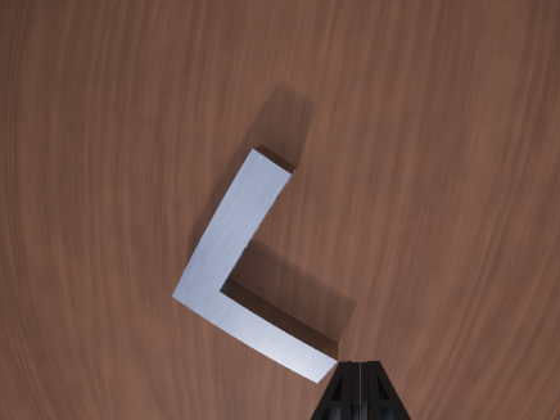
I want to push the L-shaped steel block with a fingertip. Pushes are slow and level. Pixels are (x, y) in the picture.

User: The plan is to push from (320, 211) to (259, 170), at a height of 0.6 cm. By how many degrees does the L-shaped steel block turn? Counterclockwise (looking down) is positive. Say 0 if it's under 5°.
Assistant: 18
